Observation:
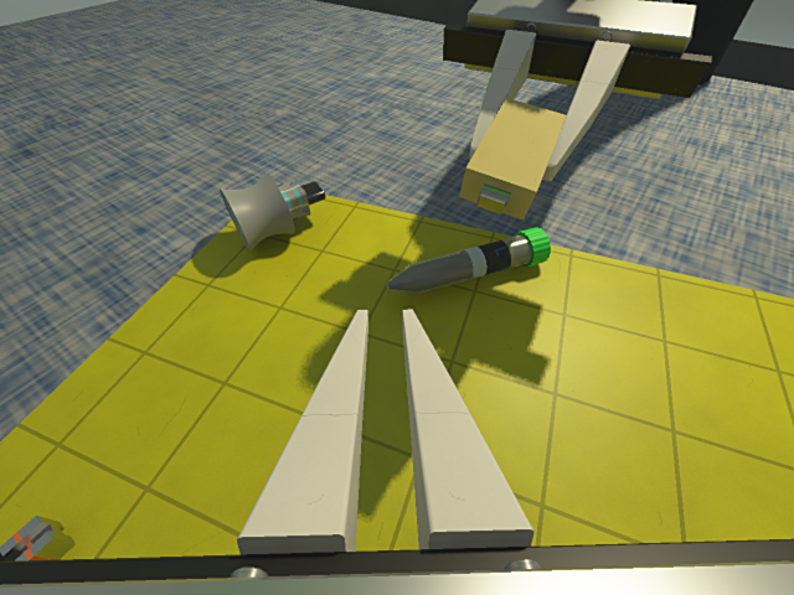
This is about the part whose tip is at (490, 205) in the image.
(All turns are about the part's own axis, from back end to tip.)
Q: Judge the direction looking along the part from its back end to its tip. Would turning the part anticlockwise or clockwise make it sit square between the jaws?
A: Clockwise
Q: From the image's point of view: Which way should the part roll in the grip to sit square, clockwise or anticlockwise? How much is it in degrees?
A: 7 deg anticlockwise
